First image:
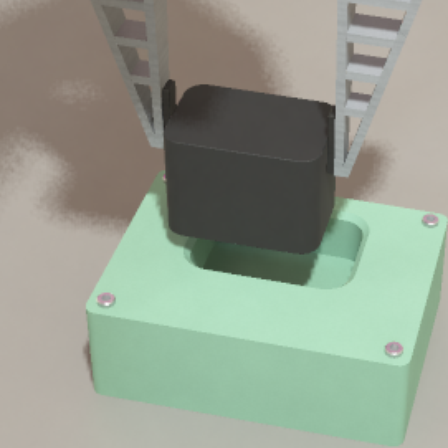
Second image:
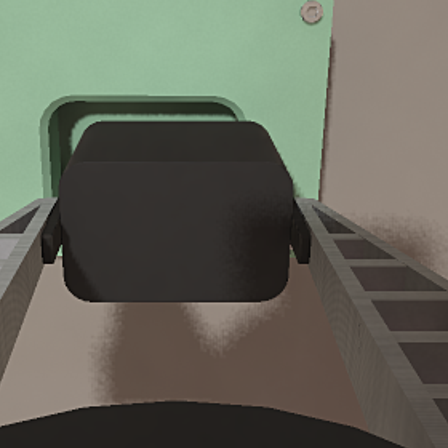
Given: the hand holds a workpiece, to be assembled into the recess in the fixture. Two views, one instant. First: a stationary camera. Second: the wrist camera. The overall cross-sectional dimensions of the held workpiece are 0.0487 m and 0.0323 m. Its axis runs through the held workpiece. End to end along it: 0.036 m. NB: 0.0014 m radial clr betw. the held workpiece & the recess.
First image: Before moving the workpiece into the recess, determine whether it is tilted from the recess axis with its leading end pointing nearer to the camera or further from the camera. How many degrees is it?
0°
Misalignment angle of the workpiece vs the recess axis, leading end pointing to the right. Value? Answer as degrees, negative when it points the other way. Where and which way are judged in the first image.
0
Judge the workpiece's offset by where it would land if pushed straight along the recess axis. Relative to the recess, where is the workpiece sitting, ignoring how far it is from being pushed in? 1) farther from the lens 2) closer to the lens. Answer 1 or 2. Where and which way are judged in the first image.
1
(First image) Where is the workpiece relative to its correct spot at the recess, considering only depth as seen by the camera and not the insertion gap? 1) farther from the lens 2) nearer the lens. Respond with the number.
1
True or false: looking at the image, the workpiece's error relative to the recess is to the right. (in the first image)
False
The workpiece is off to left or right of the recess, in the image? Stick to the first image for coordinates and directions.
Left
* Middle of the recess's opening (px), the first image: x=277, y=239
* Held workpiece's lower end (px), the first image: x=252, y=213
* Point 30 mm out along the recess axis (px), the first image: x=278, y=165
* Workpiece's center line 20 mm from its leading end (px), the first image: x=252, y=163
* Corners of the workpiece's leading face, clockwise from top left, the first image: x=193, y=172, x=338, y=195, x=315, y=257, x=163, y=233
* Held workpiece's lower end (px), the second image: x=175, y=181
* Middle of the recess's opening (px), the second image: x=144, y=166
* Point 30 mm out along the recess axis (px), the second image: x=138, y=205
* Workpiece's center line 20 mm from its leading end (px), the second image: x=175, y=208
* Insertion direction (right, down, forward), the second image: [0.00, -0.33, 0.94]
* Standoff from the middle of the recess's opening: 8.1 mm
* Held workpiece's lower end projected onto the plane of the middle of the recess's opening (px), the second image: x=175, y=171
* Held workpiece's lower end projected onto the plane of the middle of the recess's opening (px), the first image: x=253, y=233
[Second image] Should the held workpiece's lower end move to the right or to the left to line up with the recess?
Left
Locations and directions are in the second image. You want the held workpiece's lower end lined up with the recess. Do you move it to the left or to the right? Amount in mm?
8.6 mm left
